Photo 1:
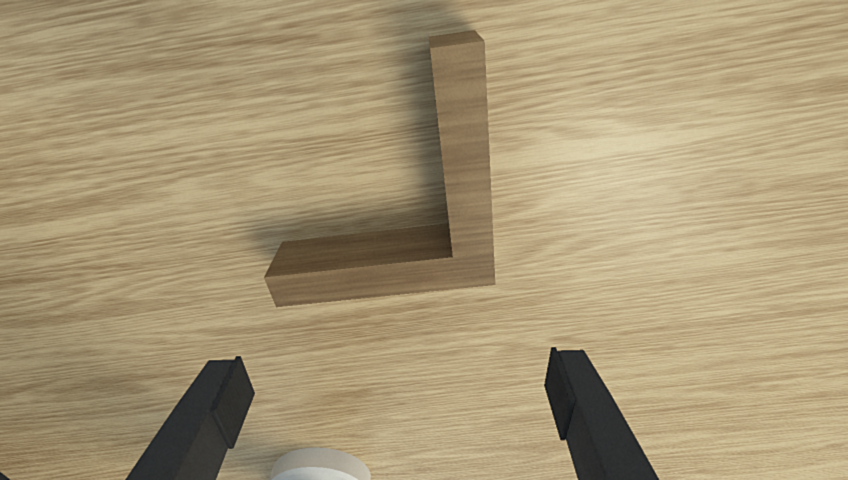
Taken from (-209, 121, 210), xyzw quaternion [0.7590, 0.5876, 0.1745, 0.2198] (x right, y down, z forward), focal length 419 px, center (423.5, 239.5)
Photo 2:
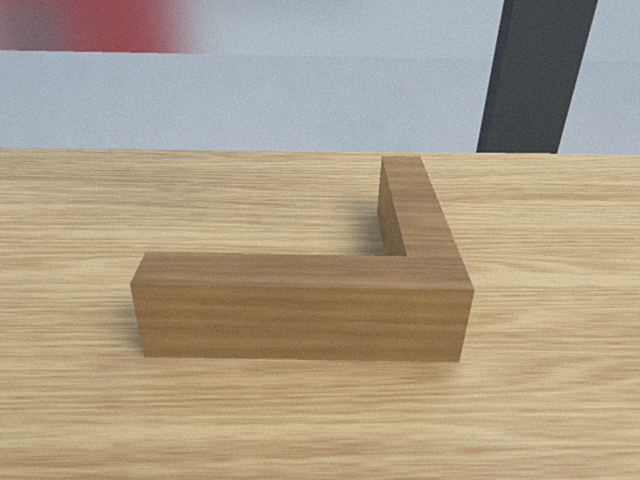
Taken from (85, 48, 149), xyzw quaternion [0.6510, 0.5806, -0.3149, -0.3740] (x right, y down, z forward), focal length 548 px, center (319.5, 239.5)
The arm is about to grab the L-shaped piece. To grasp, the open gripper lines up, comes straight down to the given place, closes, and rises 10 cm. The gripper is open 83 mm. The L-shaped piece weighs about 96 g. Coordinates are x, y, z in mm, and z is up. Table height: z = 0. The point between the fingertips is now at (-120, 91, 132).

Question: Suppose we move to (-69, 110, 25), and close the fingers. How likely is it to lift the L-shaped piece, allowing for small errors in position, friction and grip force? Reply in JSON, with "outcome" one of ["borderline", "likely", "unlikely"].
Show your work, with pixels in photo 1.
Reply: Open fingertips: (390, 271) and (541, 266)
Their height above the table: 25 mm
Way in: a finger hits the L-shaped piece at (387, 270).
Answer: {"outcome": "unlikely"}

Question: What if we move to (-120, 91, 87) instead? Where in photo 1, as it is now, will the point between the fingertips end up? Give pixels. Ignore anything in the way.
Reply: (402, 273)

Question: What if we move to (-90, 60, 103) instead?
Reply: (343, 374)
